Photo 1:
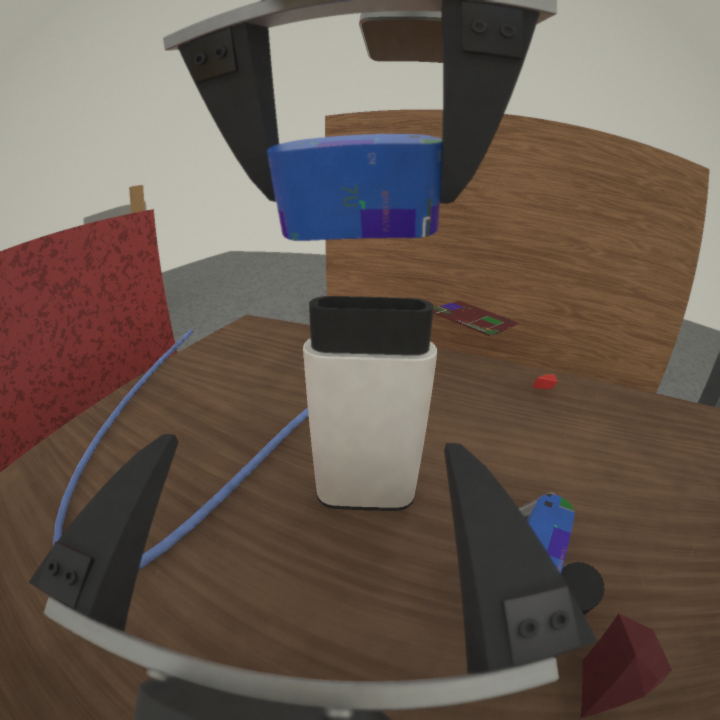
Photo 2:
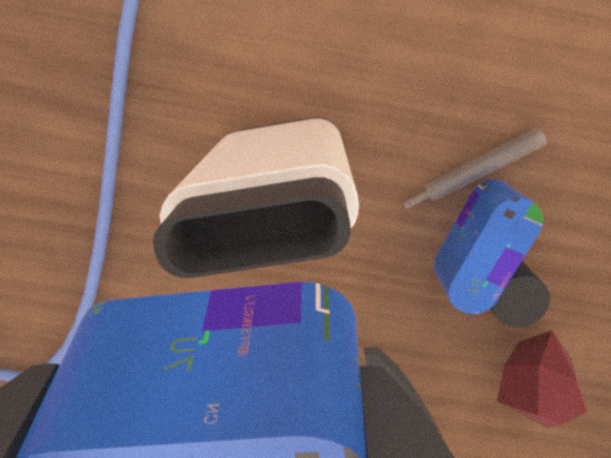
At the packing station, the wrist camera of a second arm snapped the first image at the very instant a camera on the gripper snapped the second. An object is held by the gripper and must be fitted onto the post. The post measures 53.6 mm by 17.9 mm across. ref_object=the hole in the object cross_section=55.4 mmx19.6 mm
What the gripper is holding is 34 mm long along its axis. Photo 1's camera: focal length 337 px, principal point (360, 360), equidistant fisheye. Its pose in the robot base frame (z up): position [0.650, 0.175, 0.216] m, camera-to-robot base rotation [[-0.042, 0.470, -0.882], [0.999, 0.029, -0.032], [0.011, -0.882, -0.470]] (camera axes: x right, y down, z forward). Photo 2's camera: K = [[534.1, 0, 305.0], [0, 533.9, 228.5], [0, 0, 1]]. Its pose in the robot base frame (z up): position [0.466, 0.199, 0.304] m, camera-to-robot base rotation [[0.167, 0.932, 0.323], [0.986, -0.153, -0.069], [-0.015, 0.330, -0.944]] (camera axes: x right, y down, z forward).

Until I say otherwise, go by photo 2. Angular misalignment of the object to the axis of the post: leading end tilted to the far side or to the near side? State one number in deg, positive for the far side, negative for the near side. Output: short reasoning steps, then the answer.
If it were straight, the object would be seen about 31° from end-on
It's seen about 49° from end-on
Its rear end leans 49 - 31 = 18° to the far side, so its leading end points to the near side
Final answer: -18

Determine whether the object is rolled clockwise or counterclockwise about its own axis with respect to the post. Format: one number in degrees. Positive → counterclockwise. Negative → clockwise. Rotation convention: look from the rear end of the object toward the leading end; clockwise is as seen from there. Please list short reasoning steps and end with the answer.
Across its leading end, its midline runs from (87, 340) to (354, 317)
Matched to the post, that would run from (88, 342) to (354, 314)
So it's rolled about 2° clockwise
Final answer: -2

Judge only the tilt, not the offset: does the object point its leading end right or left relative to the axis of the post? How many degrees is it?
left, 6°

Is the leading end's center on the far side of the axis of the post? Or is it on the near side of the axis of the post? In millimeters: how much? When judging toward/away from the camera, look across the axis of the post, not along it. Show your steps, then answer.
Photo 2: leading end at (217, 329), post at (251, 237)
Photo 1: leading end at (359, 226), post at (371, 302)
Let g be the gap along the axis, d the offset away from photo 2's camera, and s the offset to the right in photo 2
s ≈ -0.8 mm
In photo 2 it looks 20.8 mm out along the axis: 0.36 g + 0.93 d + 0.01 s = 20.8
In photo 1 it looks 29.3 mm out along the axis: 0.95 g - 0.28 d - 0.15 s = 29.3
Solving: g = 33.5 mm, d = 9.4 mm
Final answer: far side, 9.4 mm

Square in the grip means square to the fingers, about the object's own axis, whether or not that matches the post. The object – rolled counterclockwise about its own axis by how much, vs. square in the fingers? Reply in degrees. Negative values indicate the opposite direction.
8
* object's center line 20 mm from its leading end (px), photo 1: (356, 175)
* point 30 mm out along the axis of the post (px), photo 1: (372, 232)
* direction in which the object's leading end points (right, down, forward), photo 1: [0.06, 0.70, 0.72]
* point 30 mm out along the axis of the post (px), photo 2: (235, 286)
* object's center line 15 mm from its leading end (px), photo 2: (206, 388)
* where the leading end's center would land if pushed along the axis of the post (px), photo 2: (238, 267)
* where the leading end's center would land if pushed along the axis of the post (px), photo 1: (358, 308)
